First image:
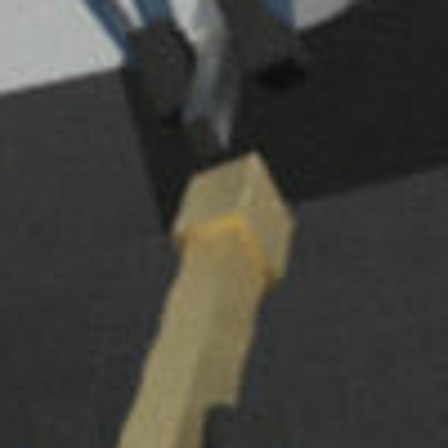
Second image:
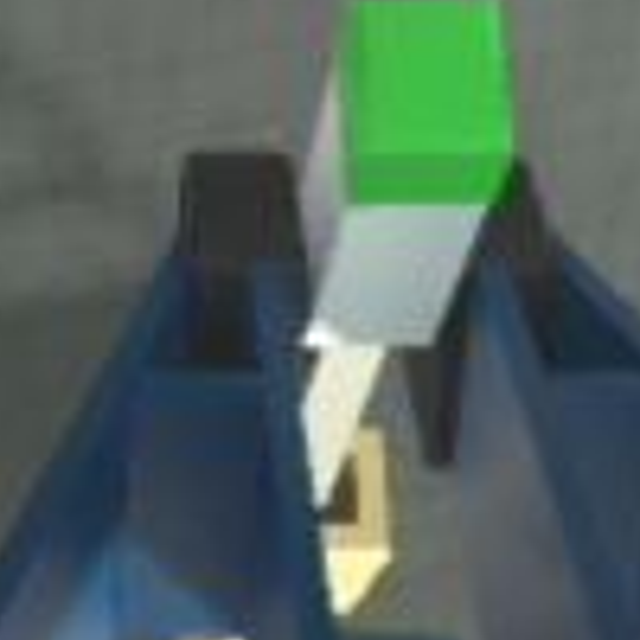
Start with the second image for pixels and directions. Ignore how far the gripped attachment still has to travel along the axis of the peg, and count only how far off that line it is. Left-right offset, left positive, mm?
-3.1 mm
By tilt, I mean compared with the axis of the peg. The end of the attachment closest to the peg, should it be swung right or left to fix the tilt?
It should be swung left.
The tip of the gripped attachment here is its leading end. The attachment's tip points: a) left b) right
b
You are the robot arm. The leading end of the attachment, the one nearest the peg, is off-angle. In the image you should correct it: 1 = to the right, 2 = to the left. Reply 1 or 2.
2
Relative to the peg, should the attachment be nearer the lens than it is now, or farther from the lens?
Nearer
